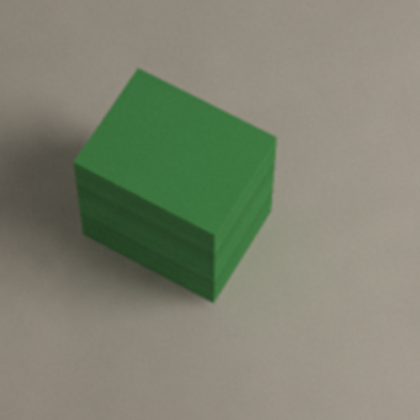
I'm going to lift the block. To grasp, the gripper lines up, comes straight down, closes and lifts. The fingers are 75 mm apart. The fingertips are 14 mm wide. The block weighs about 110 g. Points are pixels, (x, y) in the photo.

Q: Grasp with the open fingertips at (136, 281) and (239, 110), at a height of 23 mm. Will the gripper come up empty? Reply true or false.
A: false
